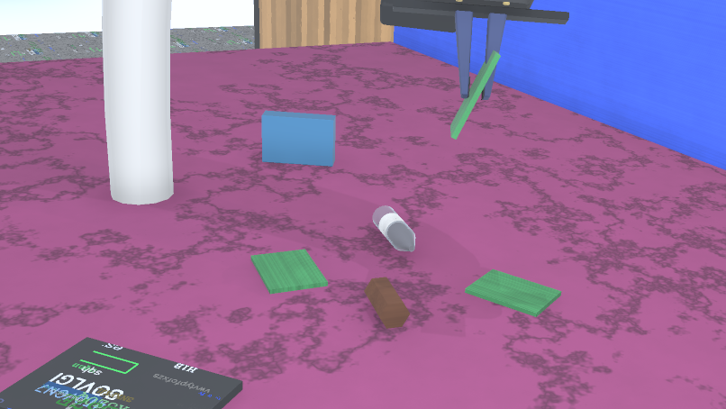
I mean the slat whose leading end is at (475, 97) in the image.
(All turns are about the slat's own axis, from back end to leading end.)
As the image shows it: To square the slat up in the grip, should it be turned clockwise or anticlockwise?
Anticlockwise
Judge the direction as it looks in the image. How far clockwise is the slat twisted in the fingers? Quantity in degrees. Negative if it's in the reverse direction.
24
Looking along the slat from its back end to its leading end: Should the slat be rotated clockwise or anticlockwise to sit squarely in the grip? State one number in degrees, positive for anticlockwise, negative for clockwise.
-24
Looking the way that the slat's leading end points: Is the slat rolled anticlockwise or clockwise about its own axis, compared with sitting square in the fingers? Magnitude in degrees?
24 degrees anticlockwise
